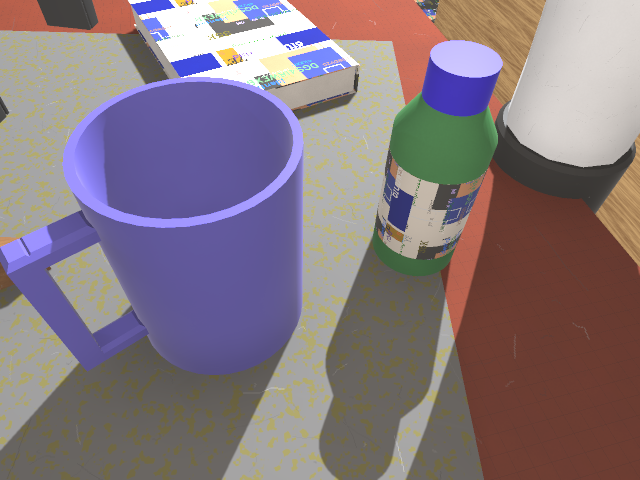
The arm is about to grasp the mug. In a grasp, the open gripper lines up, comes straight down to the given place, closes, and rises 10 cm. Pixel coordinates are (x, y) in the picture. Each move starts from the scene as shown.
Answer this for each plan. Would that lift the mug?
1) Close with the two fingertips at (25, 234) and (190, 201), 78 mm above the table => Yes.
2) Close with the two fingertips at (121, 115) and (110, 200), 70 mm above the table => No.
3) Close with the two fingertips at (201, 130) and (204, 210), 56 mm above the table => Yes.
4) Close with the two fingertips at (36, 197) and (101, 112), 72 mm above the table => No.
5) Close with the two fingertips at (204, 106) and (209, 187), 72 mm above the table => Yes.
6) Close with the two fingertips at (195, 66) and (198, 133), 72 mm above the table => No.
